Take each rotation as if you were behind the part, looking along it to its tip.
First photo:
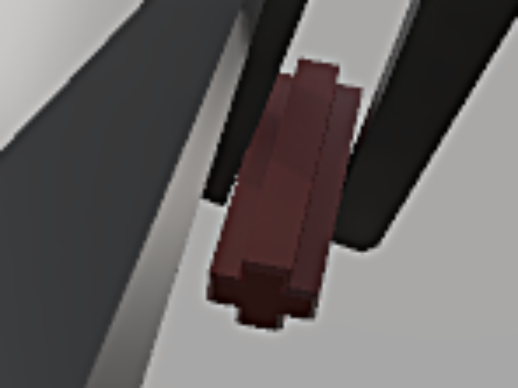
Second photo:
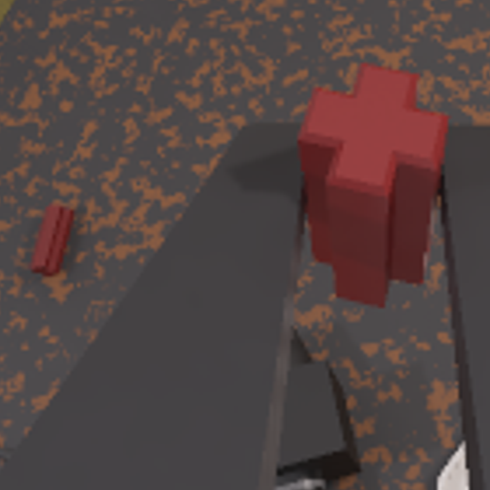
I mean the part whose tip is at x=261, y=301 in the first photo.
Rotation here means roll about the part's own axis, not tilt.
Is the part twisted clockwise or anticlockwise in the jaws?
clockwise
